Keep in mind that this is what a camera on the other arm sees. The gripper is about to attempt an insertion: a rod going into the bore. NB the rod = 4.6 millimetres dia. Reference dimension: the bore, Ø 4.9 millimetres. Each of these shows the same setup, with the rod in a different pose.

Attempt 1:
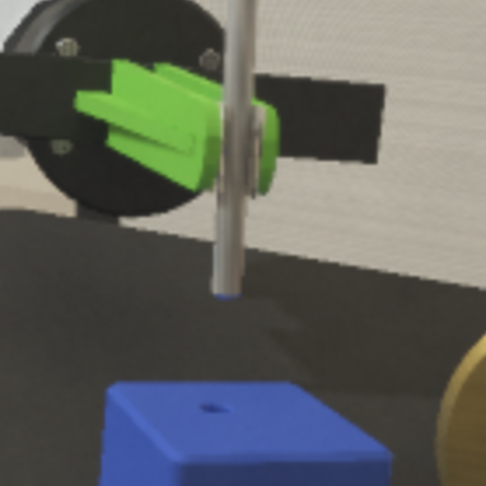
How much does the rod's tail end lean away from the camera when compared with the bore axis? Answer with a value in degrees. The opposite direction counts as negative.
1

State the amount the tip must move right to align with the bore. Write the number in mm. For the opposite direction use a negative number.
0.0

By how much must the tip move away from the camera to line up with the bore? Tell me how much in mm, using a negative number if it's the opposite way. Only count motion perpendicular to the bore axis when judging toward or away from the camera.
0.1

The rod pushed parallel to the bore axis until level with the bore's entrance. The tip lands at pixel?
[215, 408]

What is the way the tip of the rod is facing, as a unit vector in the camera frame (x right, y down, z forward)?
[-0.05, 0.98, 0.19]

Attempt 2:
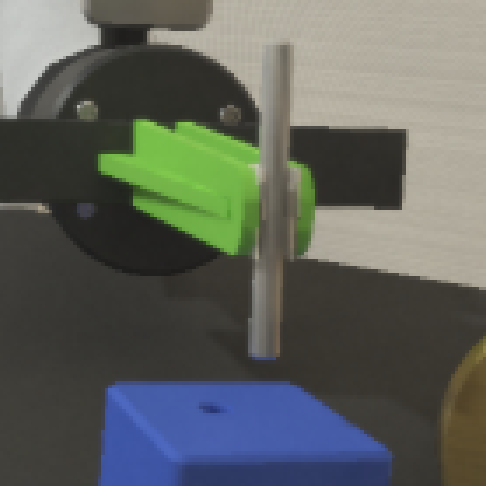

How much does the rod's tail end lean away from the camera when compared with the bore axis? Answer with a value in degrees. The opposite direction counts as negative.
1

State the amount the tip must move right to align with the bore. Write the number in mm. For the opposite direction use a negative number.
-6.8

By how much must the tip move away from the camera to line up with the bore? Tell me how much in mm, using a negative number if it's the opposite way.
2.7

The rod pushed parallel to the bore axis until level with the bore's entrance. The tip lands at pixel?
[258, 416]

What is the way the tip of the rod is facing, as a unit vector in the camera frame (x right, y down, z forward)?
[-0.03, 0.98, 0.18]

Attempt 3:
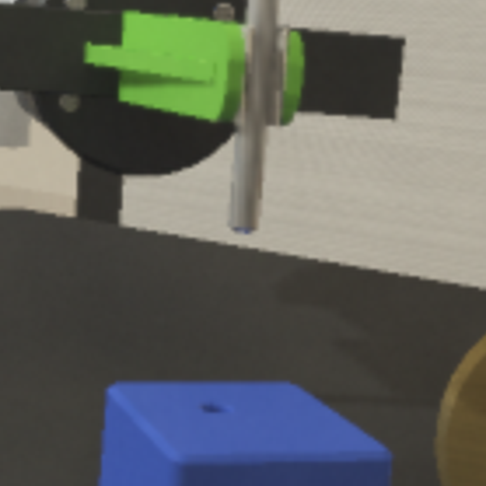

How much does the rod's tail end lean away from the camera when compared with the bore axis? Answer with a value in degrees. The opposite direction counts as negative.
0

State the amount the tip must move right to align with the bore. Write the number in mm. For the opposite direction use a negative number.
-1.6

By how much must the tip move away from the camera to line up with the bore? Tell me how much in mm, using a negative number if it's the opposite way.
7.4

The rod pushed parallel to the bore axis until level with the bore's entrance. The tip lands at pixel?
[225, 421]

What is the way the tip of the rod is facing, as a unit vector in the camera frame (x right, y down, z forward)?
[-0.08, 0.98, 0.21]

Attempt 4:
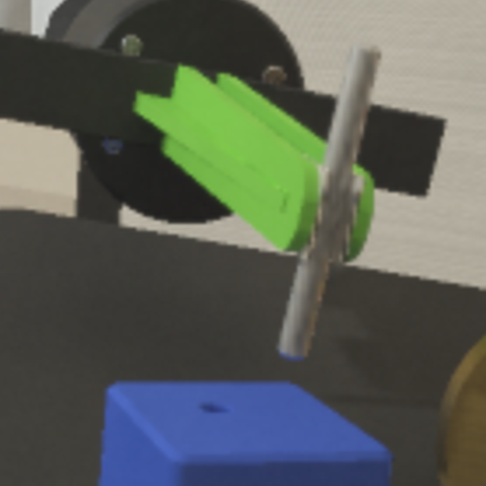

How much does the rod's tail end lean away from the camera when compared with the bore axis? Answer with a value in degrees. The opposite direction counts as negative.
-3

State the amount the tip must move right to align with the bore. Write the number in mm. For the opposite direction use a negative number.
-11.0

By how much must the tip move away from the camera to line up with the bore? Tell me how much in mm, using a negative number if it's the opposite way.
3.6

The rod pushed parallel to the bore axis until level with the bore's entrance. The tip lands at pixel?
[284, 421]

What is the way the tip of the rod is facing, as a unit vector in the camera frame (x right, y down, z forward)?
[-0.21, 0.94, 0.25]

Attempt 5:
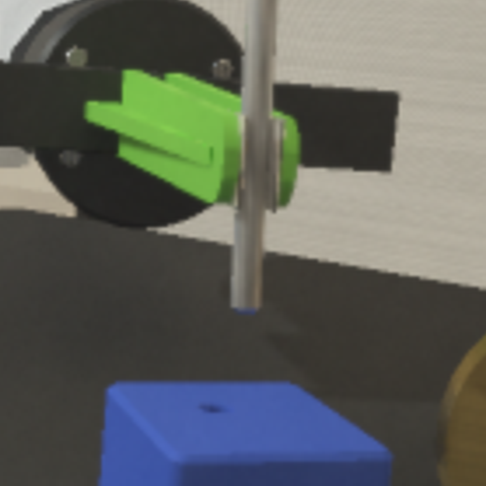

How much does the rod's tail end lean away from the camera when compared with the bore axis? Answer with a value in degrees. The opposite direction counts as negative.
0

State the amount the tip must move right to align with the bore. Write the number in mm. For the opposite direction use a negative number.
-3.1

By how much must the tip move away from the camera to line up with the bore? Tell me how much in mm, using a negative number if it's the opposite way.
4.4

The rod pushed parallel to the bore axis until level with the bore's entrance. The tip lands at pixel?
[234, 417]

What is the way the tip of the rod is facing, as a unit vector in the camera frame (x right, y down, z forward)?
[-0.05, 0.98, 0.20]

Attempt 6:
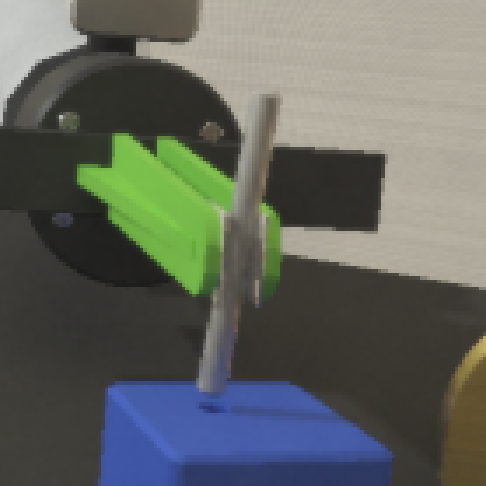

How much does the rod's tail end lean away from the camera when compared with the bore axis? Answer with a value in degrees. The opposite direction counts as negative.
-1

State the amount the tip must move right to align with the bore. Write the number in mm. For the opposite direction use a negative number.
1.2

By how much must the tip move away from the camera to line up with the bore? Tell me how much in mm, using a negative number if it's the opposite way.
0.3

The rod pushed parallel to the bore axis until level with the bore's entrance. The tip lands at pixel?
[208, 407]

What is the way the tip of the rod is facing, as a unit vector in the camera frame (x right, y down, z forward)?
[-0.17, 0.96, 0.23]

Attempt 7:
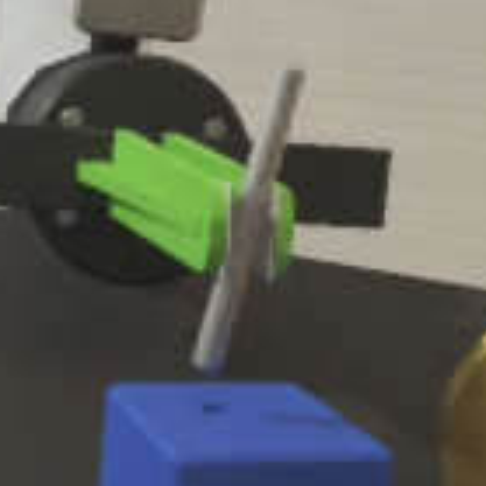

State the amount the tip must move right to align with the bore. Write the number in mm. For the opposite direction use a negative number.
2.3

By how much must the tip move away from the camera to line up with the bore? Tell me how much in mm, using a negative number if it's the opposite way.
3.4

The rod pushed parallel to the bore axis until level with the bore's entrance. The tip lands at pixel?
[201, 412]

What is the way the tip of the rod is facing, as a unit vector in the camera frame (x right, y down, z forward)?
[-0.26, 0.94, 0.20]

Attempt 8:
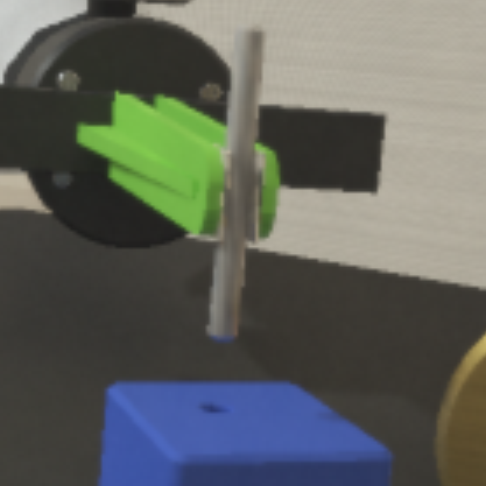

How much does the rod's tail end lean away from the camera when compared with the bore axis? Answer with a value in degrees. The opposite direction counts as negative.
0

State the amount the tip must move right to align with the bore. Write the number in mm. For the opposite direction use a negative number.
0.0

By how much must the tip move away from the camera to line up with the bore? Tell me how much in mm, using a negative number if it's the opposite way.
0.0

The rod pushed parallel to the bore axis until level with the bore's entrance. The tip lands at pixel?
[216, 407]

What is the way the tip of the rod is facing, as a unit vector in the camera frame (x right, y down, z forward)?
[-0.08, 0.98, 0.21]
